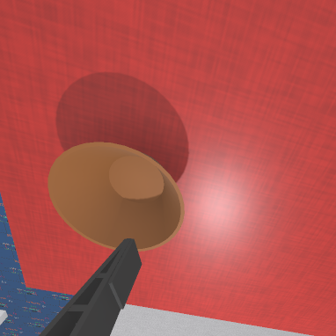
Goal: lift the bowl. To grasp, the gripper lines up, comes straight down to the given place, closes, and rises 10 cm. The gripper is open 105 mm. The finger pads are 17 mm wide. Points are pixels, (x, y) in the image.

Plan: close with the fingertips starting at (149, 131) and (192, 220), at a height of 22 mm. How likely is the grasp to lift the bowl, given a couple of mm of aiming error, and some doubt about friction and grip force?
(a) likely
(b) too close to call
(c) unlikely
c
